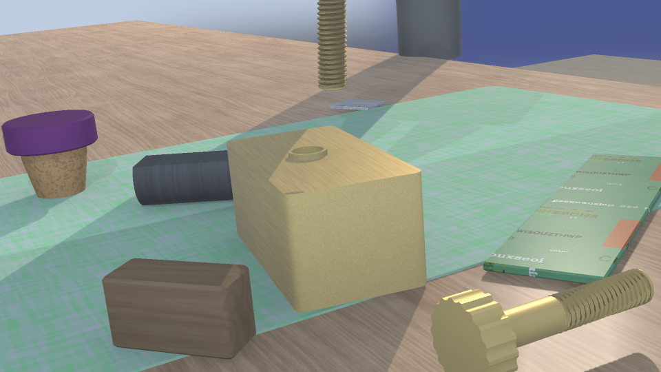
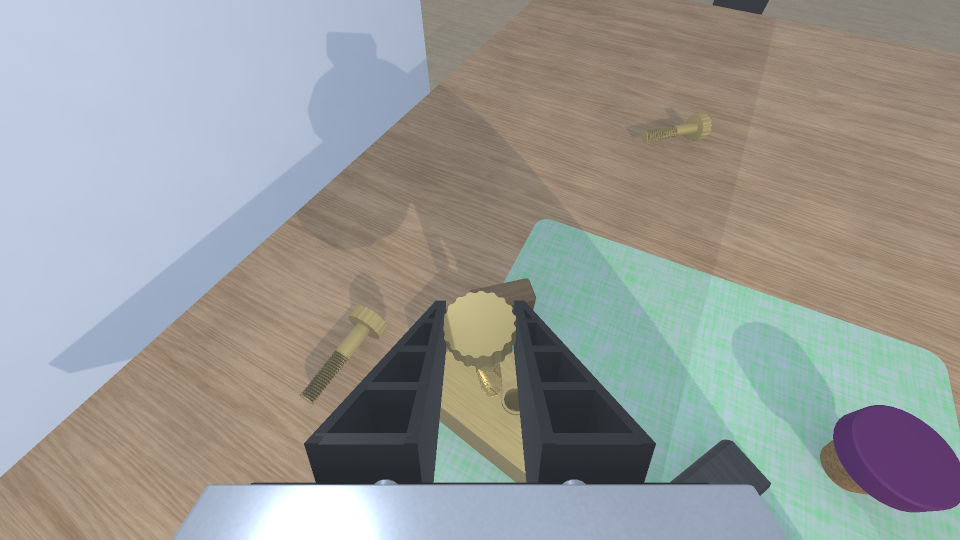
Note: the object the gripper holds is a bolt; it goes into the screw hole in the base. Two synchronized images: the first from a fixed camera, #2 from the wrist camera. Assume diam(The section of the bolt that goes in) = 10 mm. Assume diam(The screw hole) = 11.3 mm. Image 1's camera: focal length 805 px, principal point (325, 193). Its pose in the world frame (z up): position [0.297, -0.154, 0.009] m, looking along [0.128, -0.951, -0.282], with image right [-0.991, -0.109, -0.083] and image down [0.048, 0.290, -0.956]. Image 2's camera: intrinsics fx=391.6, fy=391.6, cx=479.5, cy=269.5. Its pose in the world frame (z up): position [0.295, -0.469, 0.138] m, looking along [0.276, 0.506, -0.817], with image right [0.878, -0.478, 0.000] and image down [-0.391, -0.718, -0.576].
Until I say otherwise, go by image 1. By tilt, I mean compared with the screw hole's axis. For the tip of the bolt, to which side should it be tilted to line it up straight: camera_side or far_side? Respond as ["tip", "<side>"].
["tip", "camera_side"]
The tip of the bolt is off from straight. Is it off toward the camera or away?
away
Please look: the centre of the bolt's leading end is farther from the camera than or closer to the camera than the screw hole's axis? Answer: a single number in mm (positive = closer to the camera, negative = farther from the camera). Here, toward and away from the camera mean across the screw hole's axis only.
6.6
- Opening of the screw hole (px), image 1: (307, 150)
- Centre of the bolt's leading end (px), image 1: (332, 87)
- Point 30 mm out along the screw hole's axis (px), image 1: (299, 64)
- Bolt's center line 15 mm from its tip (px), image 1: (332, 42)
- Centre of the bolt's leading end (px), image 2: (491, 386)
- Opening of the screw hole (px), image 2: (515, 399)
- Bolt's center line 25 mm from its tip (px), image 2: (487, 364)
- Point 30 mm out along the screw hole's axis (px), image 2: (520, 378)
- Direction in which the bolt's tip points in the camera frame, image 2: [0.10, 0.58, 0.81]
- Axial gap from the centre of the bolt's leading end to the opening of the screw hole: 22.2 mm
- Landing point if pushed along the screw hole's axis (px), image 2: (490, 401)
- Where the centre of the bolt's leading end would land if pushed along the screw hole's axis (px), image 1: (337, 151)
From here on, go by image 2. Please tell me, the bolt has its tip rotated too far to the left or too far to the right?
Too far to the right.
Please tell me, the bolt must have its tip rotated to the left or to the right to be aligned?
To the left.
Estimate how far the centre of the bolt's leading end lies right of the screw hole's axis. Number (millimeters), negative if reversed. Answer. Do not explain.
-11.8
